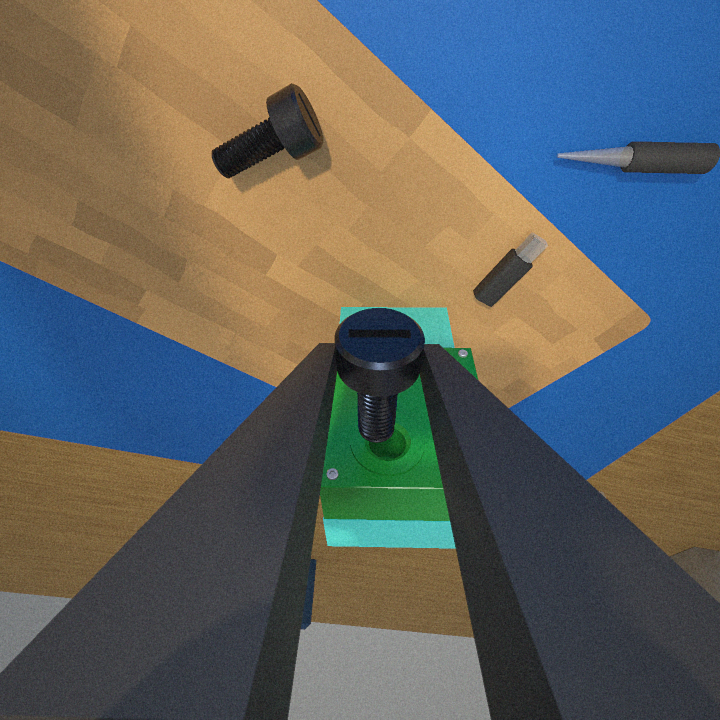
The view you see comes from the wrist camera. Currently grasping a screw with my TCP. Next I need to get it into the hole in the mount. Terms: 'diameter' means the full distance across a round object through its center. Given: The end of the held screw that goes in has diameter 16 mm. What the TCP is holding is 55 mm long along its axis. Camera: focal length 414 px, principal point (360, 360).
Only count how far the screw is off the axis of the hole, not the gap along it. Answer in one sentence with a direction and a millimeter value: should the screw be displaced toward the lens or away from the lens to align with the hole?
It should be displaced 1.8 mm away from the lens.
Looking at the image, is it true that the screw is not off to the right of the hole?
Yes
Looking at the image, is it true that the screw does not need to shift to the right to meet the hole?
No
